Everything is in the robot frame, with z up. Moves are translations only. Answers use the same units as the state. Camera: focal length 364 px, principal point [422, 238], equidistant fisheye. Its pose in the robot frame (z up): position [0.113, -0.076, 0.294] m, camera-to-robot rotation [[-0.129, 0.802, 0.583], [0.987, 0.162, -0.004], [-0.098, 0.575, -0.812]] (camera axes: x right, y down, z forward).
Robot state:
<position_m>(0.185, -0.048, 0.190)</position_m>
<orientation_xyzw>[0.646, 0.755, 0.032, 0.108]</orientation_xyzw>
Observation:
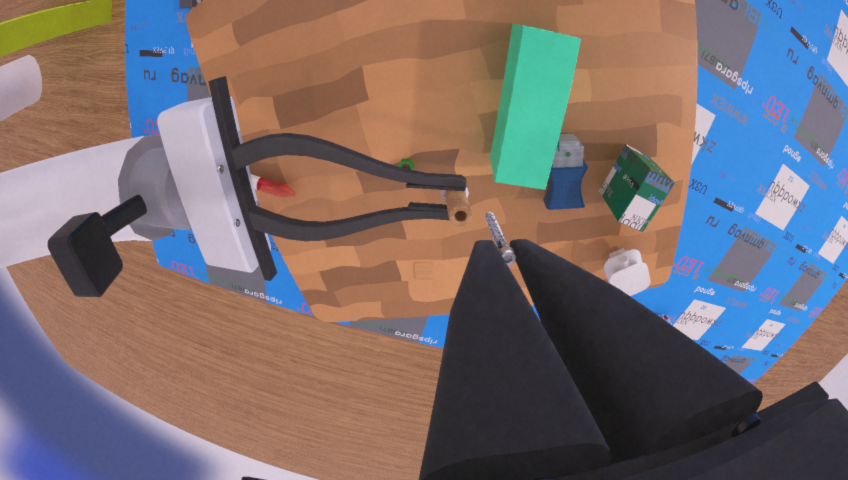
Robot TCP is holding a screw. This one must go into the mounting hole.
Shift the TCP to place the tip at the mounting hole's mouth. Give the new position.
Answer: (0.189, -0.059, 0.187)
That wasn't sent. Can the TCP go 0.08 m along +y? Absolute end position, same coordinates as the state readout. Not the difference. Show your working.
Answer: Now at (0.185, -0.048, 0.190)
Move by (0.000, 0.080, 0.000)
x: 0.185 + 0.000 = 0.185
y: -0.048 + 0.080 = 0.032
z: 0.190 + 0.000 = 0.190
=> (0.185, 0.032, 0.190)
